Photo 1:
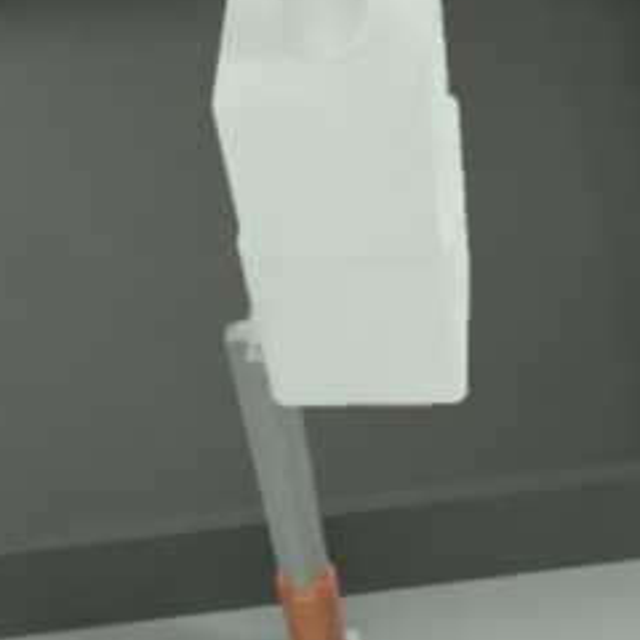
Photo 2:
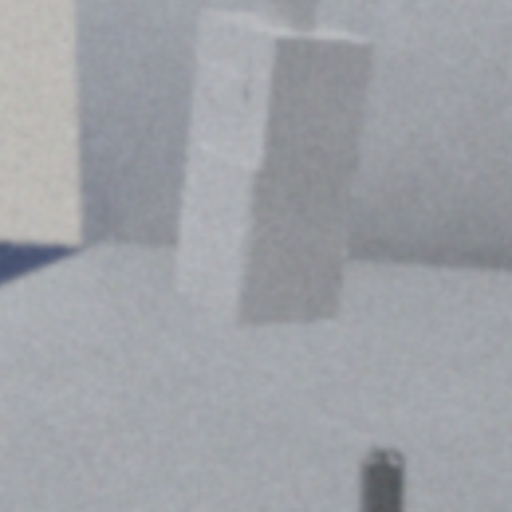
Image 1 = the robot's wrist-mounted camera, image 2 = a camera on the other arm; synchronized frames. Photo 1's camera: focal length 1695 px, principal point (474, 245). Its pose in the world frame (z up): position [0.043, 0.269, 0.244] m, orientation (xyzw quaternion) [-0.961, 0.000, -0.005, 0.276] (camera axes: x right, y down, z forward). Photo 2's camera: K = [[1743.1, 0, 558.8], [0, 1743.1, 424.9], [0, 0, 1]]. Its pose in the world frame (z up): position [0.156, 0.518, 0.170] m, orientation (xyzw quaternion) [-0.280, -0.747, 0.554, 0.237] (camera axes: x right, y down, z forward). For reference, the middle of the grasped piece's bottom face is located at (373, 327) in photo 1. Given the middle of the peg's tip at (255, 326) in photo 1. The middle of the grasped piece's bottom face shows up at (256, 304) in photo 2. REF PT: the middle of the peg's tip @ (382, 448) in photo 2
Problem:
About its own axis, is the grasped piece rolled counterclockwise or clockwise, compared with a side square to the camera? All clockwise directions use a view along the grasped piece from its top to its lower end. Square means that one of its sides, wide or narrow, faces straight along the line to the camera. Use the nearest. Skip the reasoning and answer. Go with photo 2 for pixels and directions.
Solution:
counterclockwise
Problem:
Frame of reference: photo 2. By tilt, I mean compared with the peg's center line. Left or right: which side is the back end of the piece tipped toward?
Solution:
Right
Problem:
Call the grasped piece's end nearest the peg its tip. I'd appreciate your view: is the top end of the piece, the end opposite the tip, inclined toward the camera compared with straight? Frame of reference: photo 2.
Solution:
Yes
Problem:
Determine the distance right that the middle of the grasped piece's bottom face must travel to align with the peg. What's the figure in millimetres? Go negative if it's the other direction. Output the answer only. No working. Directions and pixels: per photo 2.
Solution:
+15.9
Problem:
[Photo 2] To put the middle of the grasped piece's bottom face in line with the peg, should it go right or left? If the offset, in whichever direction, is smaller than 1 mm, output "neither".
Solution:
right
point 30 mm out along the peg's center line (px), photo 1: (217, 139)
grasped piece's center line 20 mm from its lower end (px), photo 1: (350, 163)
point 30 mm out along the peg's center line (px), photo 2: (386, 216)
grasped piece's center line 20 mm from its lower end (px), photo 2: (273, 146)
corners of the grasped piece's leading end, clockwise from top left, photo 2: (170, 289), (273, 283), (341, 318), (236, 327)
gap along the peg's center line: 18.4 mm
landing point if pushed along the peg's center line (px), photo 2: (256, 445)
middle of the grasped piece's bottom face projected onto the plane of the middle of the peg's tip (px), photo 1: (381, 427)
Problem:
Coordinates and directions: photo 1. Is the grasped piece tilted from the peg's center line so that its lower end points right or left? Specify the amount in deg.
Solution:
2° right
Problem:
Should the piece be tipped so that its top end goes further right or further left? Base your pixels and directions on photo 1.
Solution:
right
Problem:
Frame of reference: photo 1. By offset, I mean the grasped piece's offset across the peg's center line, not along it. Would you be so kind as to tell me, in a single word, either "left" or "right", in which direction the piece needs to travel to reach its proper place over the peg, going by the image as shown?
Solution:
left
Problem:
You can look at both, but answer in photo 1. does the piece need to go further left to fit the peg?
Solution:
yes
